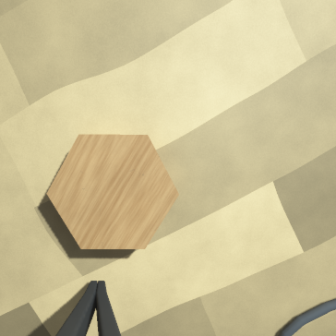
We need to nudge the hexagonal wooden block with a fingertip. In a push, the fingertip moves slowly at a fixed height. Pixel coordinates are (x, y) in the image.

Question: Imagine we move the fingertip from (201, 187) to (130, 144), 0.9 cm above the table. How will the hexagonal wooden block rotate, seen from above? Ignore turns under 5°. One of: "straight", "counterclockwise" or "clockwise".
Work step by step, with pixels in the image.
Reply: In the image, it goes mostly left.
The center of mass is at (113, 192).
The push's line passes above the center of mass.
Pushing left, above the center of mass, turns it counterclockwise.
Answer: counterclockwise
